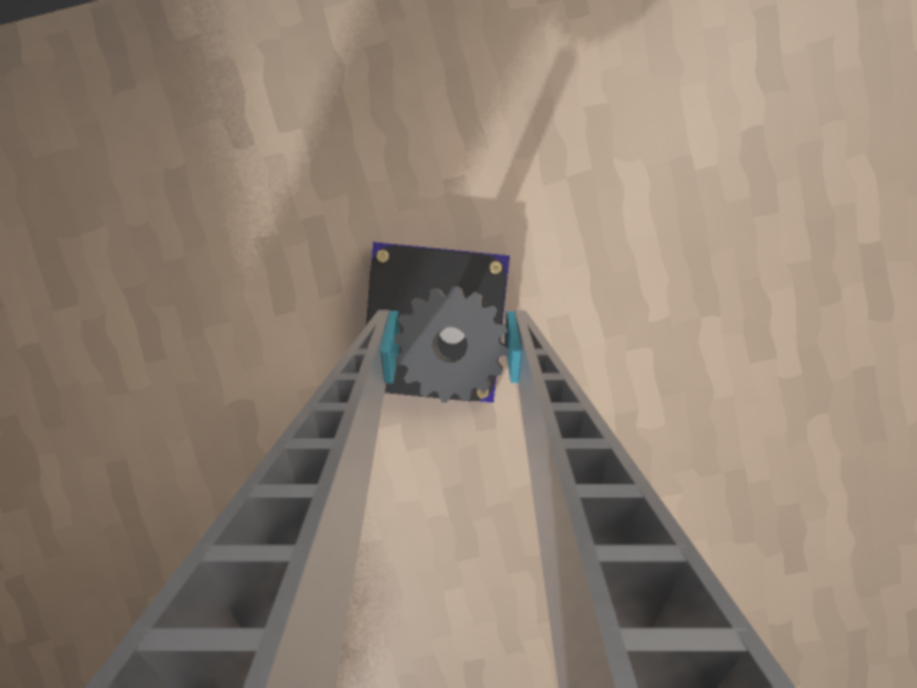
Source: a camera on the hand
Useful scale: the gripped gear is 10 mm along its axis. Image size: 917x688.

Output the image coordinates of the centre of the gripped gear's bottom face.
[453, 342]
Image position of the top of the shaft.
[452, 329]
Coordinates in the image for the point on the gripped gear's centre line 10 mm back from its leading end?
[449, 345]
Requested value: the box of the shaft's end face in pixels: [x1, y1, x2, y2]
[439, 316, 466, 343]
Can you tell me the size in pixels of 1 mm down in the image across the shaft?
3.1
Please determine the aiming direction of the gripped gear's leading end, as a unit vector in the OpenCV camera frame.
[0.10, -0.06, 0.99]
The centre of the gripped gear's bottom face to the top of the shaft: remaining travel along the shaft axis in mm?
Unclear when looking along the axis: roughly 5 to 21 mm. A side view would help.
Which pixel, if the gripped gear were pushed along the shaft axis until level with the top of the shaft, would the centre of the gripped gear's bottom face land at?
[454, 338]
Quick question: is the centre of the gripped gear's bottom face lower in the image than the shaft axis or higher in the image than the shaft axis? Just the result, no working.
lower
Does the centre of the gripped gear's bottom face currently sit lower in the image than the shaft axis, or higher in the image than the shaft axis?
lower
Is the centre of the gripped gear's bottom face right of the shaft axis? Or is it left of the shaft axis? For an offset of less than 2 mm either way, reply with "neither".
neither
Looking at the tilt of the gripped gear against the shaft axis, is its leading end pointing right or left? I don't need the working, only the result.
right
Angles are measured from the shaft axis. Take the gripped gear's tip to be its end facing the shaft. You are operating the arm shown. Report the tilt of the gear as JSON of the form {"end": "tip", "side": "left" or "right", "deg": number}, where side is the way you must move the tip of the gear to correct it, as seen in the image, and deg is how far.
{"end": "tip", "side": "left", "deg": 5}
